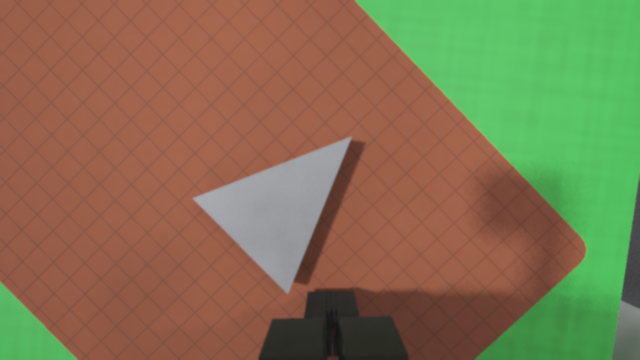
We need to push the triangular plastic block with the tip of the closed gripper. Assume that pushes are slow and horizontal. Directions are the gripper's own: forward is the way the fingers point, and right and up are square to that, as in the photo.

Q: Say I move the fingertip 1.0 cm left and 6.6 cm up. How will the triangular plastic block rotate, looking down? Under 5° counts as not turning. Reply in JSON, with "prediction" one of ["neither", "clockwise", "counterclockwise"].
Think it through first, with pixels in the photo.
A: The push goes from (331, 311) to (304, 171).
In the photo, it goes mostly up.
The center of mass is at (279, 208).
The push's line passes right of the center of mass.
Pushing up, right of the center of mass, turns it counterclockwise.
Answer: {"prediction": "counterclockwise"}

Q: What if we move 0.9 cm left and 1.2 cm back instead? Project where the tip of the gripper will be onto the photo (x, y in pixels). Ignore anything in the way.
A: (310, 323)
